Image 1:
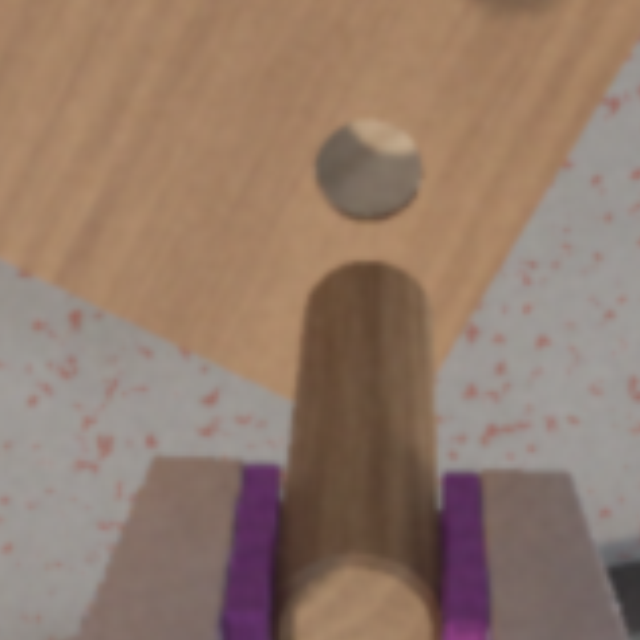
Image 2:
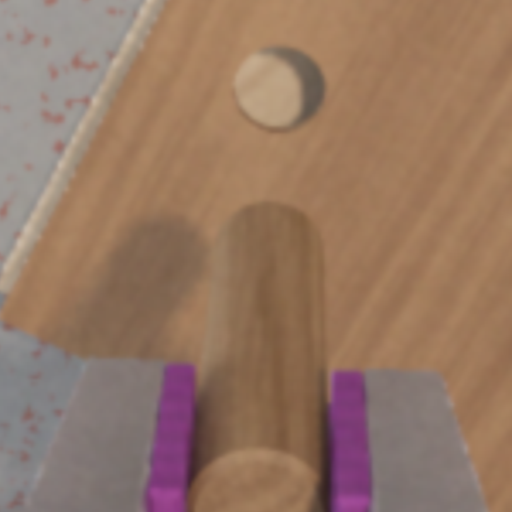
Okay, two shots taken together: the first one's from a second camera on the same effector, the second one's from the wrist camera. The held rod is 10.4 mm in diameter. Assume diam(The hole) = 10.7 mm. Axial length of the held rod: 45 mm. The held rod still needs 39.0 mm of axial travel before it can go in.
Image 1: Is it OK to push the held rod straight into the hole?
Not yet. Shift the held rod 0.5 mm left and 2.2 mm away from the camera. Then guide it straight in.
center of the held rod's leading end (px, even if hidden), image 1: [368, 317]
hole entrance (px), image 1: [368, 171]
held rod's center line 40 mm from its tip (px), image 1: [357, 586]
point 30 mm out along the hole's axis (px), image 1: [362, 297]
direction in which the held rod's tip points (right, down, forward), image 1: [0.01, -0.36, 0.93]
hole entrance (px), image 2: [280, 90]
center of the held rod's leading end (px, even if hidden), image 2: [269, 249]
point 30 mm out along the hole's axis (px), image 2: [276, 191]
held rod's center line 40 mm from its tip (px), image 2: [260, 476]
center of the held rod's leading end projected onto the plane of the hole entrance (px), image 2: [274, 108]
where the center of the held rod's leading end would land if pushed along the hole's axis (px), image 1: [374, 150]
